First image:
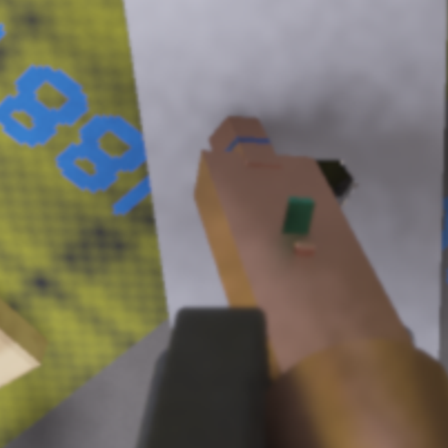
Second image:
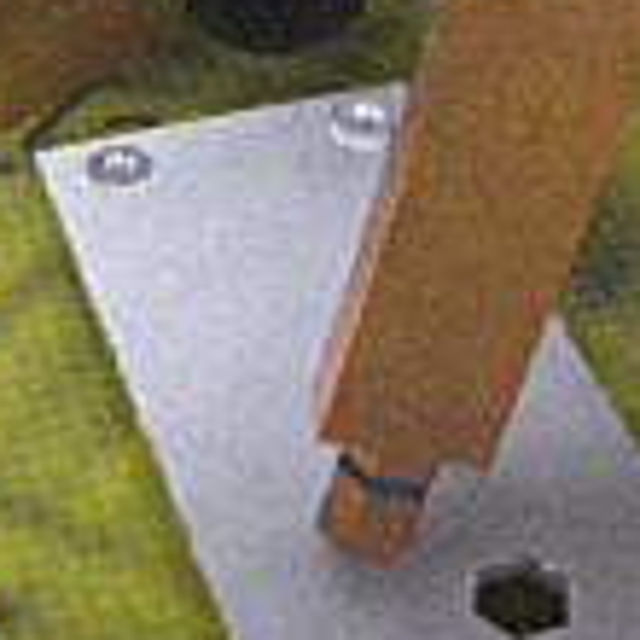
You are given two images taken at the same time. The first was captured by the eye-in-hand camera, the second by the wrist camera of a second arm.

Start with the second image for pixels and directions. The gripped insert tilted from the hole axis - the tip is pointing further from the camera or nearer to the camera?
Nearer

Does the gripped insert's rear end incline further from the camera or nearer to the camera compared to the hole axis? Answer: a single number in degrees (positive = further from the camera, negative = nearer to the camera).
14

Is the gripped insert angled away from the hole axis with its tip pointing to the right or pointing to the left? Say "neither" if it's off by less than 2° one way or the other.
Left

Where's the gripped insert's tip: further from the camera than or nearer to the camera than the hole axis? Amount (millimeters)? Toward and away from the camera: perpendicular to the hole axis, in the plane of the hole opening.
Further, 2 mm

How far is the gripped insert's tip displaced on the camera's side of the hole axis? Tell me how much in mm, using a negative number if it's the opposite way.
-2

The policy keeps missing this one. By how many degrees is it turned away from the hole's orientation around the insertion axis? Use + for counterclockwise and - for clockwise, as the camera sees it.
-14°

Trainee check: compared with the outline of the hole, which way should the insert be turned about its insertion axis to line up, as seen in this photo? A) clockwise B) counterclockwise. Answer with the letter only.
B

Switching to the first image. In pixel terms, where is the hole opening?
[323, 184]

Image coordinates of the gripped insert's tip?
[238, 139]

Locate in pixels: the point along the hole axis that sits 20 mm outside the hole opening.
[312, 310]

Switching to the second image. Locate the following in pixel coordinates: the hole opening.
[522, 595]

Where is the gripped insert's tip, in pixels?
[361, 536]

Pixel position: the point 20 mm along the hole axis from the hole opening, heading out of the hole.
[555, 368]

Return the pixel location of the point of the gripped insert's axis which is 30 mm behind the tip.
[508, 126]

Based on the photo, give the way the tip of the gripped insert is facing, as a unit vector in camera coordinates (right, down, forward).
[-0.26, 0.75, 0.60]

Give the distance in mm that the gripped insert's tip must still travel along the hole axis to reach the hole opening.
1 mm

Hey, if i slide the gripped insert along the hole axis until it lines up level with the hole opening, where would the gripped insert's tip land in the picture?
[360, 551]

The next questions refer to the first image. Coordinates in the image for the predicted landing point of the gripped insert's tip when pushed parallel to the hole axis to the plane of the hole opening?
[239, 132]

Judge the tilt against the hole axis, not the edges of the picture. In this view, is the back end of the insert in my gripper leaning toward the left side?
No
